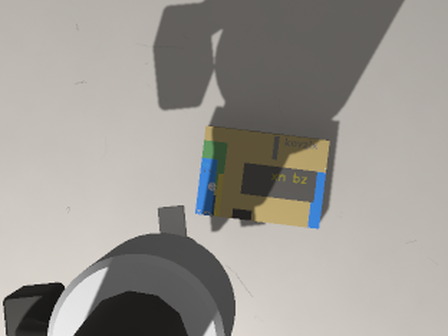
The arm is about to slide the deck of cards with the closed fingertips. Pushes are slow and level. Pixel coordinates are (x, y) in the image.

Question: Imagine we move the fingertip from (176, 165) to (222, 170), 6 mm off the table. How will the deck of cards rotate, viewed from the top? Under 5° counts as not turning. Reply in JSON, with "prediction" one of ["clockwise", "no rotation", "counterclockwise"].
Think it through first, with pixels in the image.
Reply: In the image, it goes mostly right.
The center of mass is at (262, 176).
The push's line passes through the center of mass.
Pushing right, through the center of mass, slides it with almost no turn.
Answer: {"prediction": "no rotation"}
